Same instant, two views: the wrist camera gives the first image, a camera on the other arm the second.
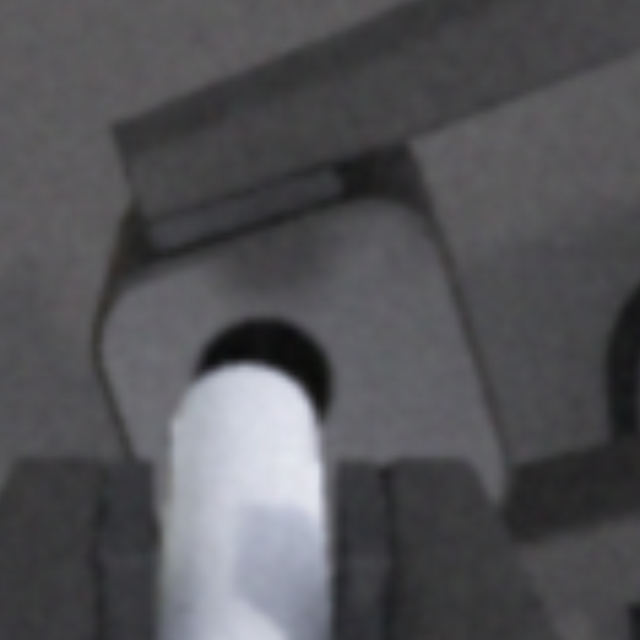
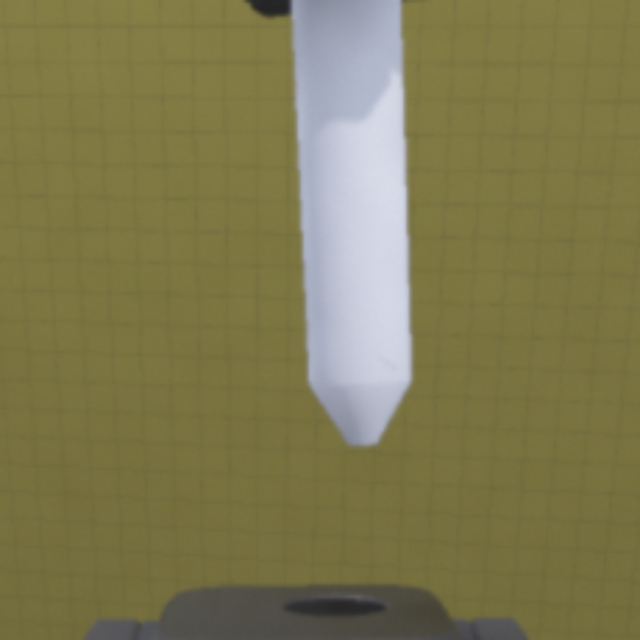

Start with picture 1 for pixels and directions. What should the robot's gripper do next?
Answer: Tilt the grasped round peg's rear end 2.4° toward the top of the picture, pivoting on its tip. Move the grasped round peg 1 mm to the right and 2 mm toward the bottom of the picture. Then guide it straight in.
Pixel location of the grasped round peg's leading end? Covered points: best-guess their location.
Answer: (244, 408)
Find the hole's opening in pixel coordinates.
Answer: (263, 385)
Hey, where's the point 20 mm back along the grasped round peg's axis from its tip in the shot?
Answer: (244, 507)
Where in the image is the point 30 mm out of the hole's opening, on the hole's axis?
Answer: (263, 505)
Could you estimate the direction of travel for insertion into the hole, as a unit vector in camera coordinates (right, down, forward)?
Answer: [0.01, -0.31, 0.95]
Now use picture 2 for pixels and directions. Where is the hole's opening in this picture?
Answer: (334, 605)
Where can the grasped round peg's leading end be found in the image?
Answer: (362, 443)
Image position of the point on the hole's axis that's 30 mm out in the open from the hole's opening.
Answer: (334, 284)
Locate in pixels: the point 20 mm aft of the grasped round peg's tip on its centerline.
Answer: (354, 222)
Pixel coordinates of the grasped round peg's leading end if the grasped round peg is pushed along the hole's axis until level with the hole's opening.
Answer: (362, 603)
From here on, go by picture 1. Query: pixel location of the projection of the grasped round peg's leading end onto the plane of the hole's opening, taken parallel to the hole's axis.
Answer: (246, 353)
